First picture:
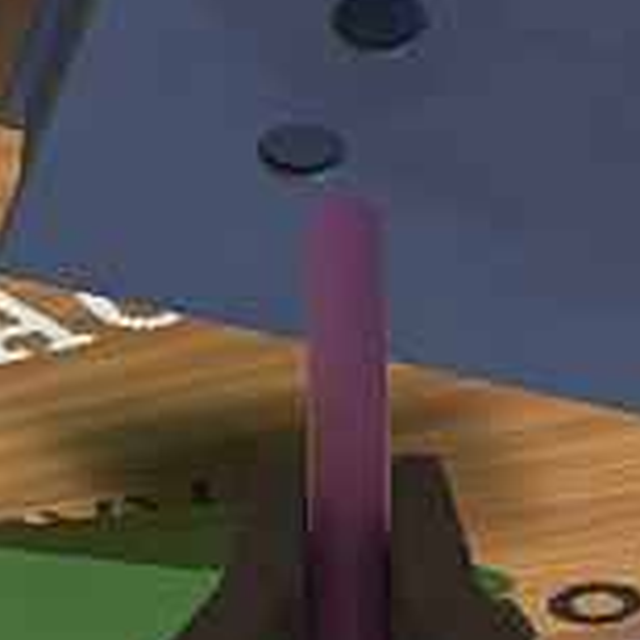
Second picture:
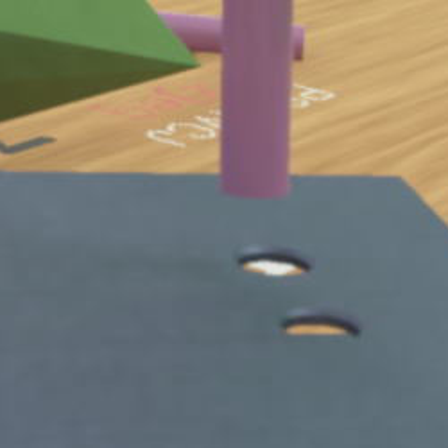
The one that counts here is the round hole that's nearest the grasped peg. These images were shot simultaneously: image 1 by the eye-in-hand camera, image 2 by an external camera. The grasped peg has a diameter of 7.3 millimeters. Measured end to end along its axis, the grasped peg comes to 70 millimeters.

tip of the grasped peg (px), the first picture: [345, 219]
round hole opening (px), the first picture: [301, 154]
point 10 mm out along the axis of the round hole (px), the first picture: [301, 238]
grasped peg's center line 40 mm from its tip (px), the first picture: [349, 622]
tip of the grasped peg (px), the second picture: [254, 190]
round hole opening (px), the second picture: [274, 260]
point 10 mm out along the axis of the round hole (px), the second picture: [281, 170]
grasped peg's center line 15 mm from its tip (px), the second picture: [257, 46]
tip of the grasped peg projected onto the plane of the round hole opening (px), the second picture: [247, 268]
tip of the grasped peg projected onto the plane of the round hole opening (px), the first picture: [344, 146]
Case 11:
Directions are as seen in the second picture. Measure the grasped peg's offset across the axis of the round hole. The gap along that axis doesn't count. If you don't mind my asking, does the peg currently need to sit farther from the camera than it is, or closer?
farther
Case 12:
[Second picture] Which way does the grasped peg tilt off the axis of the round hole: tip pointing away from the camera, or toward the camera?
toward
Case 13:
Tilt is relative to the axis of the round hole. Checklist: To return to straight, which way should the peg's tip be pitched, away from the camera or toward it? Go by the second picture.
The tip should be pitched 4° away from the camera.
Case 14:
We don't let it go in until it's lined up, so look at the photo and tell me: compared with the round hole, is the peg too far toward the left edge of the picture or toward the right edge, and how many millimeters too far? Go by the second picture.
Toward the left edge, 2.7 mm
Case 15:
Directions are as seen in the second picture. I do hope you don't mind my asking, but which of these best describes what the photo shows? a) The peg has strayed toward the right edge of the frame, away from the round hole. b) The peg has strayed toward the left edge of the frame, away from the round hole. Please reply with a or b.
b
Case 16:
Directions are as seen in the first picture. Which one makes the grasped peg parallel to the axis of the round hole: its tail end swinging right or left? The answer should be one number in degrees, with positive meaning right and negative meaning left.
0
